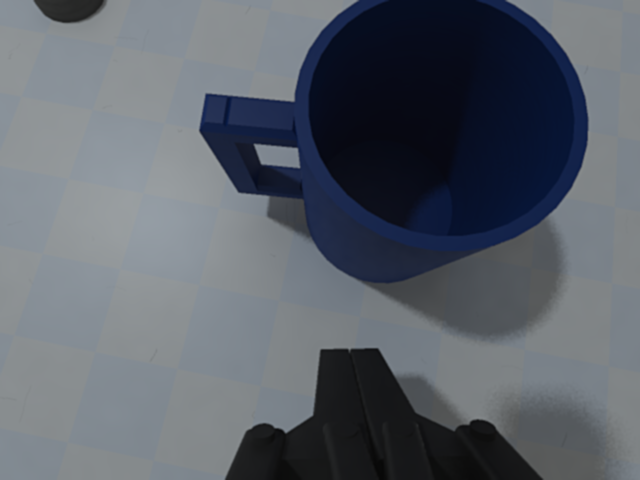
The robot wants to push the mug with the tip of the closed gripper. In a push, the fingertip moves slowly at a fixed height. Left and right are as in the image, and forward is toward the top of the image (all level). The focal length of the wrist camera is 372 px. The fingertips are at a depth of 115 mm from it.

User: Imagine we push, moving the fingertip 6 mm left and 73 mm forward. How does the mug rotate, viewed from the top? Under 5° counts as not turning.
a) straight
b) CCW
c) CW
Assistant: c

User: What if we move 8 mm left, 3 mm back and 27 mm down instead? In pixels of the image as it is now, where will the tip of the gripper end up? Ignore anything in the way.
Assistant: (321, 379)

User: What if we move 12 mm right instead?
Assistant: (388, 384)
